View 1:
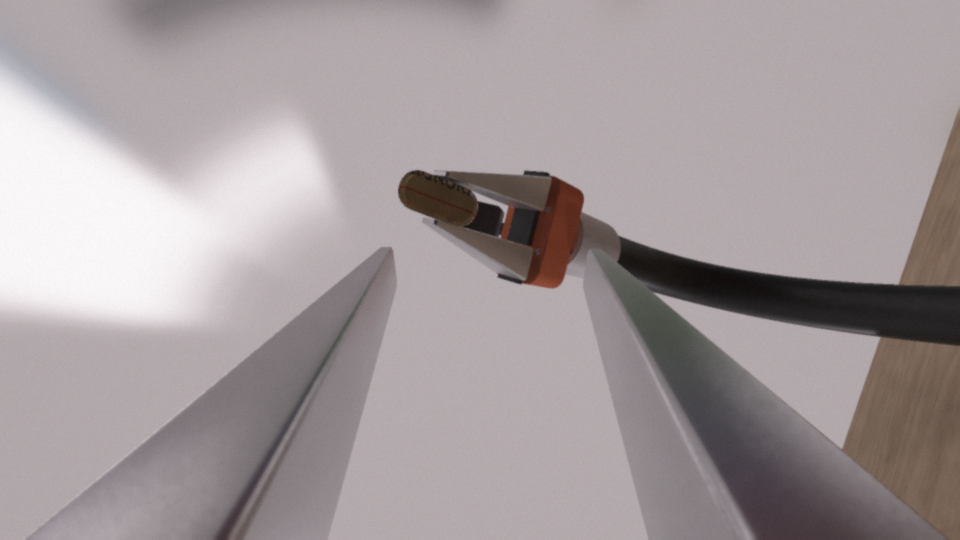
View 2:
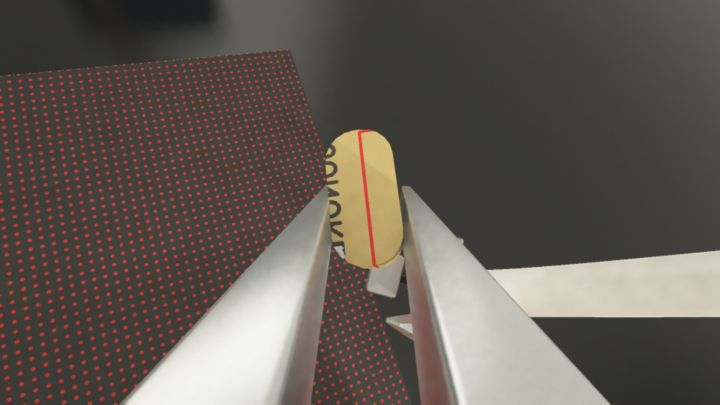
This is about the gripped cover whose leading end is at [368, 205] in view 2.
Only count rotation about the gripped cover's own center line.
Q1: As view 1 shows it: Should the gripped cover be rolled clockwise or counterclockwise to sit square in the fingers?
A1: Counterclockwise
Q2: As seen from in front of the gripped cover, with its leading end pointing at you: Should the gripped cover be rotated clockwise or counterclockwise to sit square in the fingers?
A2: Counterclockwise
